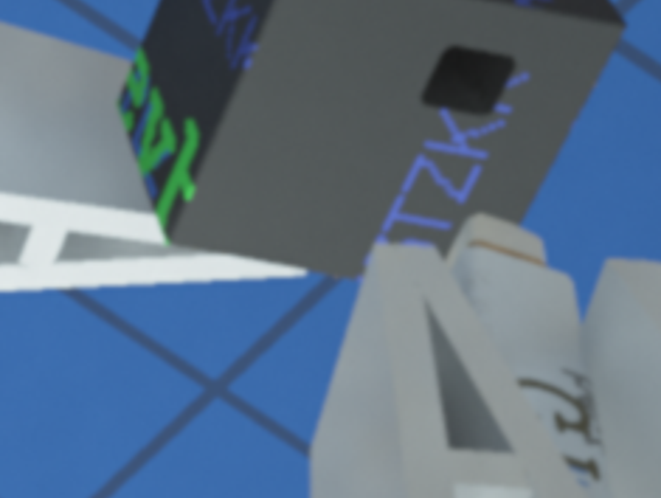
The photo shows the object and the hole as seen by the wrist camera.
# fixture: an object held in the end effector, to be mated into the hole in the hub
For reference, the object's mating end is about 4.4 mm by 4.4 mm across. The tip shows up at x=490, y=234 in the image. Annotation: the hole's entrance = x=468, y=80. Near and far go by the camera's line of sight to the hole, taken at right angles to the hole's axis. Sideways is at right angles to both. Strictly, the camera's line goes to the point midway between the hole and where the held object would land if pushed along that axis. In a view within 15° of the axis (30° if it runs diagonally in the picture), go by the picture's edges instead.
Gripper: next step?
Swing the object's rear end 12° right and 9° away from the camera, pivoting on its tip. Shift the object 3.3 mm right and 1.9 mm toward the camera. Then guide it straight in.
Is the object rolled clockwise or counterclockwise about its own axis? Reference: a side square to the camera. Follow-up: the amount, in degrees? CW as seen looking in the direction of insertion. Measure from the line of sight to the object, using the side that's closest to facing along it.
clockwise, 27°
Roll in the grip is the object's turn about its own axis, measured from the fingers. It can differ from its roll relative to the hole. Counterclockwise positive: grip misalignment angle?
-8°
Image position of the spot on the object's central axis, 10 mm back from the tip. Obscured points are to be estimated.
x=504, y=340
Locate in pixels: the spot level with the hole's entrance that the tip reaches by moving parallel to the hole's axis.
x=430, y=121
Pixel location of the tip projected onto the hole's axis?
x=531, y=192
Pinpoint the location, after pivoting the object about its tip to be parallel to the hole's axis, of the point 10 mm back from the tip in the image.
x=550, y=348
